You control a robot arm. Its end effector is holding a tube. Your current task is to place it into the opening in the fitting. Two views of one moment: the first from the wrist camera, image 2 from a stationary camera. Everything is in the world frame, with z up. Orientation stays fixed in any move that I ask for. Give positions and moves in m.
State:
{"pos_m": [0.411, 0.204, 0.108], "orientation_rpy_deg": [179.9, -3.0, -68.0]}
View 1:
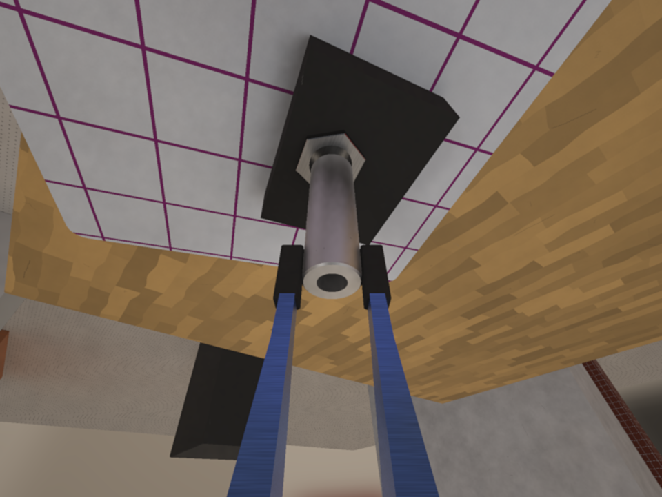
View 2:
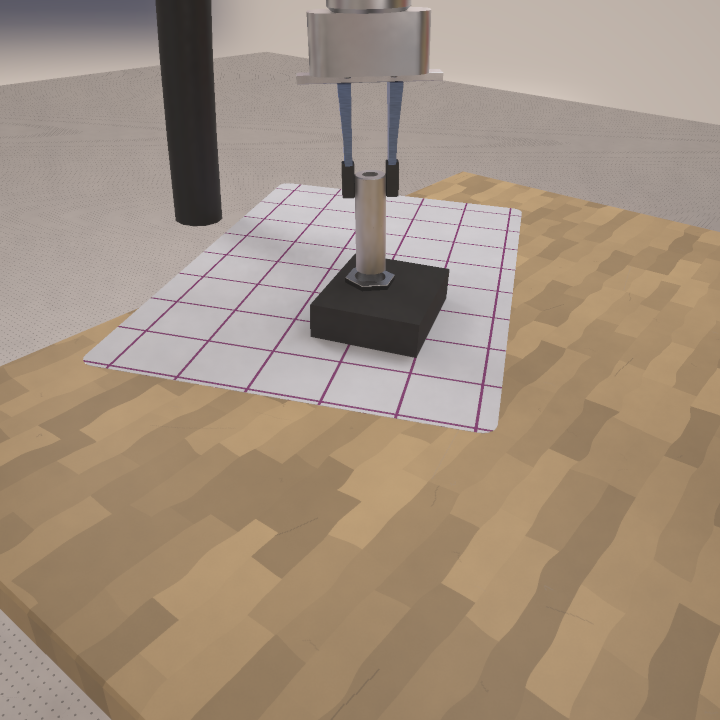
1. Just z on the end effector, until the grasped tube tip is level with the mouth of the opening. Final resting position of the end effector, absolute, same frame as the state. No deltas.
[0.411, 0.204, 0.100]
